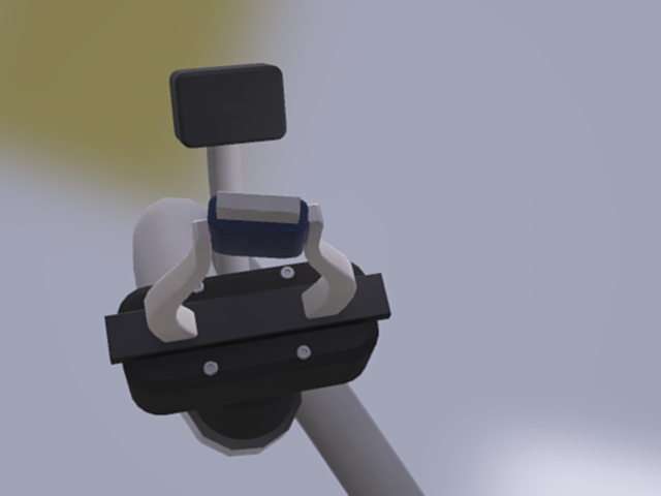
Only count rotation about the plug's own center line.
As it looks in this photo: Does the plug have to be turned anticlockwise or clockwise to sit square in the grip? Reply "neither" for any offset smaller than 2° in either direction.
Anticlockwise
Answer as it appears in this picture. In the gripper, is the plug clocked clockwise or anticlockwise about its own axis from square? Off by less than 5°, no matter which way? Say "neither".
Clockwise
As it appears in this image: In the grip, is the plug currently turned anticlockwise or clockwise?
Clockwise
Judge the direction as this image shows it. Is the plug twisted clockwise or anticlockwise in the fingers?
Clockwise
